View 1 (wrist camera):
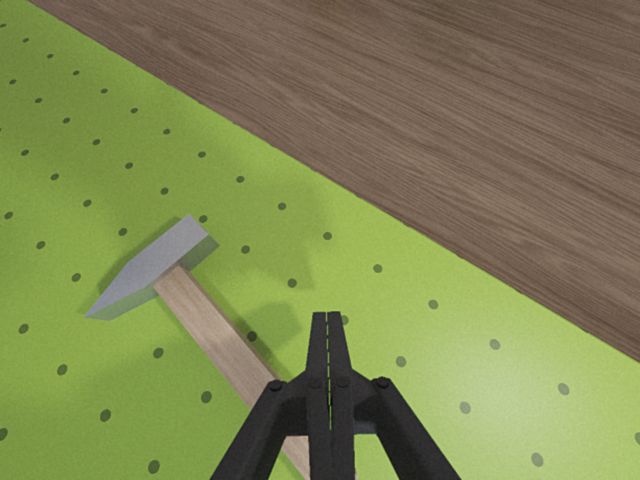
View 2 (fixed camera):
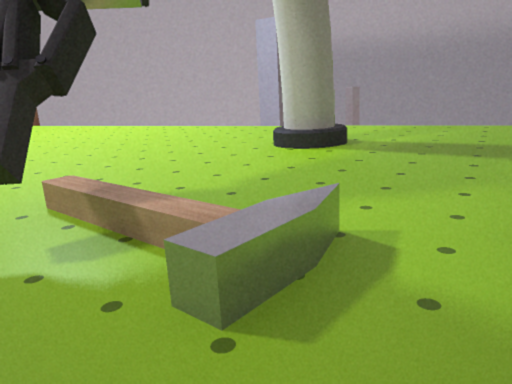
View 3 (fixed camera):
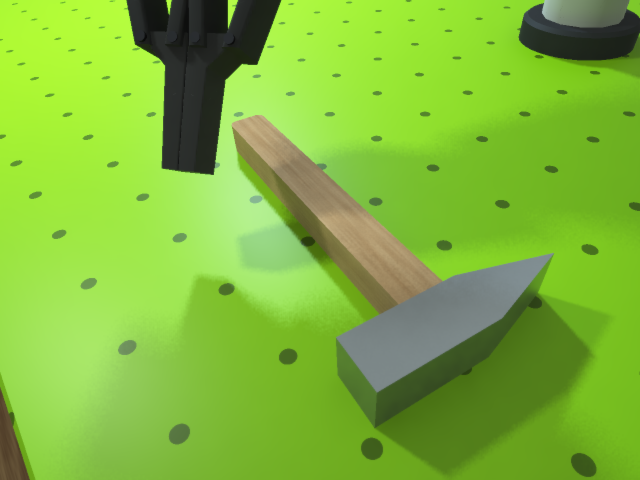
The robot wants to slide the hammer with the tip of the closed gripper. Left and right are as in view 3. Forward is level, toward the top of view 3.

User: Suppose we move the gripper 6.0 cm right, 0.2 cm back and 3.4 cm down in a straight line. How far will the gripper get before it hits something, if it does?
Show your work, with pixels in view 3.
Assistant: Path of the gripper's tip: [188, 171] to [325, 226]
Height above the table: 3.7 cm to 0.3 cm
After 4.0 cm, a finger hits the hammer at [292, 190].
Answer: About 4.0 cm
